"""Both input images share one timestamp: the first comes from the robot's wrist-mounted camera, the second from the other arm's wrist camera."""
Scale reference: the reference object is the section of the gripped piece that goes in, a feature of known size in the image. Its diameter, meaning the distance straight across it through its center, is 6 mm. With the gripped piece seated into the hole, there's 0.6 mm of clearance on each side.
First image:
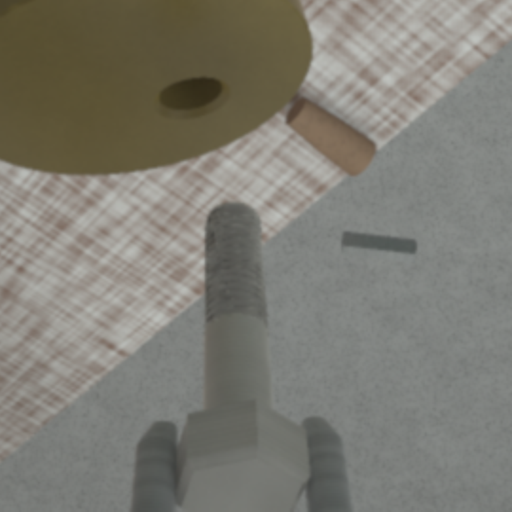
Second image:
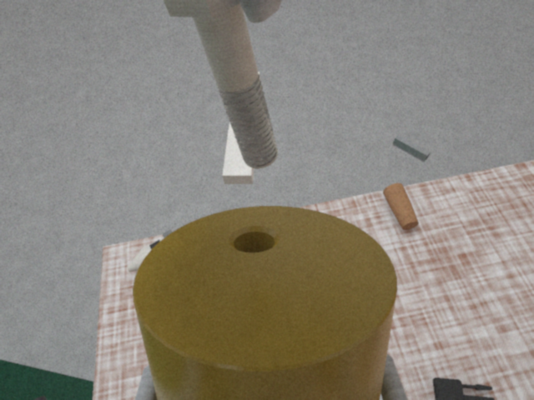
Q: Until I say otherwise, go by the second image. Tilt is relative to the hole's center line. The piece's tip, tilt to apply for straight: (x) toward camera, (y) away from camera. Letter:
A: x

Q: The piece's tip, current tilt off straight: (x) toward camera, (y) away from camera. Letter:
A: y

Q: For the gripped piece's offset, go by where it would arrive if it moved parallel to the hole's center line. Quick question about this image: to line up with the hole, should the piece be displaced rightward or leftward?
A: It should be displaced leftward.

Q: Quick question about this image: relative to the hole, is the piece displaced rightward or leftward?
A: It's displaced rightward.

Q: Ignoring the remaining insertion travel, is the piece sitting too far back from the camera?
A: Yes.

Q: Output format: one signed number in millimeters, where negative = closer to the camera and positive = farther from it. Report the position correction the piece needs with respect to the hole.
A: -4.4

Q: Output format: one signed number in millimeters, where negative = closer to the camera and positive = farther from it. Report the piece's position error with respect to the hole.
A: 4.4

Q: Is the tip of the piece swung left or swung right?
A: It's swung right.
